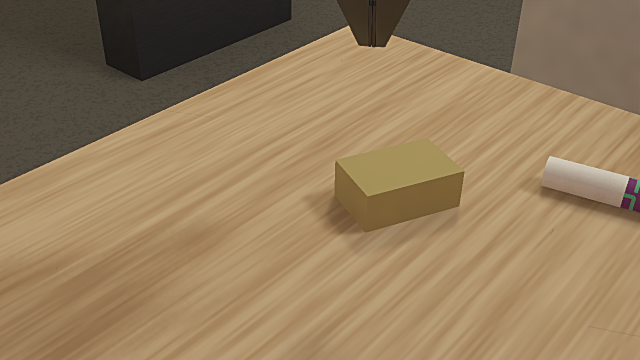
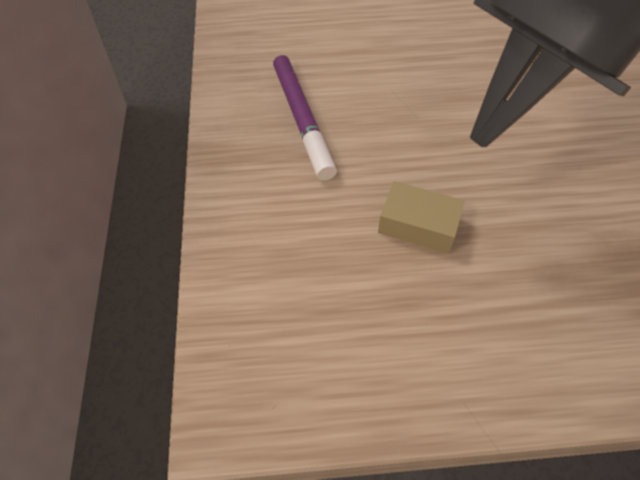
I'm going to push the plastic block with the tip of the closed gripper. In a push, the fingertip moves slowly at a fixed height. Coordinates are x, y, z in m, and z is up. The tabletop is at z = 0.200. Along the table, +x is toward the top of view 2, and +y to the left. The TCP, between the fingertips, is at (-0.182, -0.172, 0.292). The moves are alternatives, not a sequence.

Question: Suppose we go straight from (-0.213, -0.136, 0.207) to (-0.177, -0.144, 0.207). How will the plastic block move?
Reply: It slides, and turns clockwise by about 30° (seen from above).

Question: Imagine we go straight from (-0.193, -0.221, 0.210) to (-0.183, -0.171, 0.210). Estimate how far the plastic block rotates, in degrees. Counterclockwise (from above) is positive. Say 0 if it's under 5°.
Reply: 0

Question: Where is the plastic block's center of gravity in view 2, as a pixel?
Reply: (420, 216)

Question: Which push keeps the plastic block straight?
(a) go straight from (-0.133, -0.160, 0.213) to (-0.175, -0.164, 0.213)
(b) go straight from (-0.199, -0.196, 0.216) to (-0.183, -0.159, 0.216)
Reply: (b)

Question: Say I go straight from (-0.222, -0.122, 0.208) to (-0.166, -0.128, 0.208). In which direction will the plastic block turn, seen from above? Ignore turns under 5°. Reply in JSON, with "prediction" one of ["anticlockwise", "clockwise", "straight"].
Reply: {"prediction": "clockwise"}

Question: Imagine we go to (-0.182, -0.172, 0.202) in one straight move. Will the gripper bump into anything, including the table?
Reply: Yes
